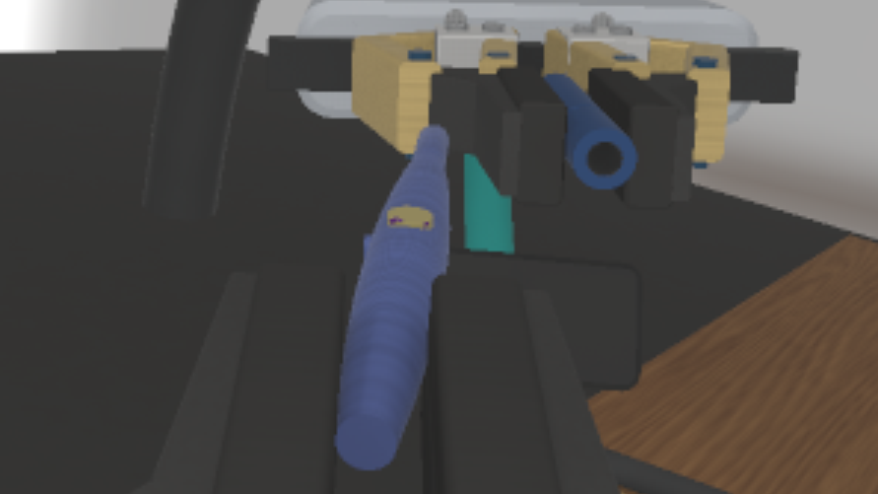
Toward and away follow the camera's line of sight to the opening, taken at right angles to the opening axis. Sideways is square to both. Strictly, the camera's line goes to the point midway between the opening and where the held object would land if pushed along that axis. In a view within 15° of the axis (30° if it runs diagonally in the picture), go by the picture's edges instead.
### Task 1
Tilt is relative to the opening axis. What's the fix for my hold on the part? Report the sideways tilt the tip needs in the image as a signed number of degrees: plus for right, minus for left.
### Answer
-7°

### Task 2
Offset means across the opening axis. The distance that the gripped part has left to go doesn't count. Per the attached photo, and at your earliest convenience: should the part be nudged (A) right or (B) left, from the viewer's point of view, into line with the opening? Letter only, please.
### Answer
A

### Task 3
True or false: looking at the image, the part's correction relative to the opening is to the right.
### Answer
True

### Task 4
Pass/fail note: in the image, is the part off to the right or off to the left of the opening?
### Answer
Off to the left

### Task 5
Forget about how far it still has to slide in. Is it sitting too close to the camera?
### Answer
Yes

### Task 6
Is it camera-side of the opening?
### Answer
Yes.

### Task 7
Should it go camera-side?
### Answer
No.
